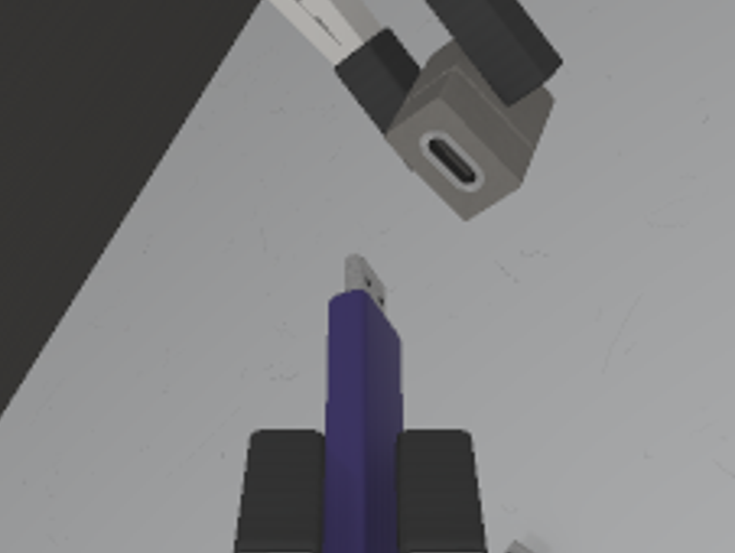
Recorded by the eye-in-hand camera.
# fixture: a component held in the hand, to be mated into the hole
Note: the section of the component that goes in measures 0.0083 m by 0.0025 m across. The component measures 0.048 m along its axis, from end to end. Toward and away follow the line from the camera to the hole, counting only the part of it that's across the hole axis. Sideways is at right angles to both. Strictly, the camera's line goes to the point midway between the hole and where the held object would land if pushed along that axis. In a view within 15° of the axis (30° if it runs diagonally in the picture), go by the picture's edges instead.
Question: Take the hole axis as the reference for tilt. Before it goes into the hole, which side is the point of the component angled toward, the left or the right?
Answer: It's angled toward the left.
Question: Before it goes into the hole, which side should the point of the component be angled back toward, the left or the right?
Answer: It should be angled back toward the right.
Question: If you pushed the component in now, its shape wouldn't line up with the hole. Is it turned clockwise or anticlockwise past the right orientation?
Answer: It's turned clockwise past it.
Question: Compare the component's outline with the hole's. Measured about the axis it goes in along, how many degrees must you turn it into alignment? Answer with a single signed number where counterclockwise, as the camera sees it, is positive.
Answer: +23 degrees
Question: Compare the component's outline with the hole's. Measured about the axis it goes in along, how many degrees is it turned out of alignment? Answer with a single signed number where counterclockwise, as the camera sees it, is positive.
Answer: -23 degrees
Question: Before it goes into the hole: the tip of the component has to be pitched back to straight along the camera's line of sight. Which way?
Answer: Away from the lens
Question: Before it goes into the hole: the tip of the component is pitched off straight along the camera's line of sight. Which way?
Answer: Toward the lens
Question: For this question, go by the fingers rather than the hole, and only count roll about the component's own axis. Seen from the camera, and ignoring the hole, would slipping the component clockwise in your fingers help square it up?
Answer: Yes
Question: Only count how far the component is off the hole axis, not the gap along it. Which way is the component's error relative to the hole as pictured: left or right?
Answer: Left
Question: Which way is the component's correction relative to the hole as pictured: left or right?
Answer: Right
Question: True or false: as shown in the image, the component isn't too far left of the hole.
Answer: False
